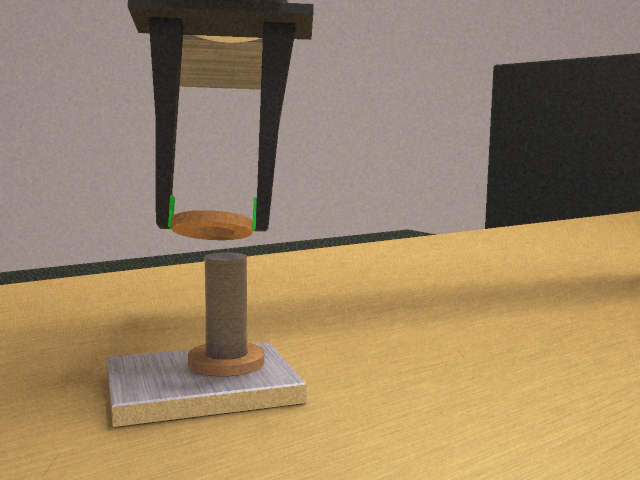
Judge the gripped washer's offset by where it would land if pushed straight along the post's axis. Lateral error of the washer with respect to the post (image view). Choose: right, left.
Left
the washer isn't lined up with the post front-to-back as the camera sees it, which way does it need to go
back, away from the camera
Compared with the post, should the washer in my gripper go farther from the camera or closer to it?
It should go farther from the camera.
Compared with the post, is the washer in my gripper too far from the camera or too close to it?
It's too close to the camera.
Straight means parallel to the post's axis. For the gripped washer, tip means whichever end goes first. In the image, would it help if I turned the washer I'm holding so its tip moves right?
Yes
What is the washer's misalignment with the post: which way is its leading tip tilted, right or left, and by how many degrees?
Left, 3.3 degrees
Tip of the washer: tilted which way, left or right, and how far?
3.3° to the left
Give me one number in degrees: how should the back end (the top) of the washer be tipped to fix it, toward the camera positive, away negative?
+21.5°
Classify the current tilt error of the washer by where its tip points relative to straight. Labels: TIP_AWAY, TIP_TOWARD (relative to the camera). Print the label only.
TIP_TOWARD
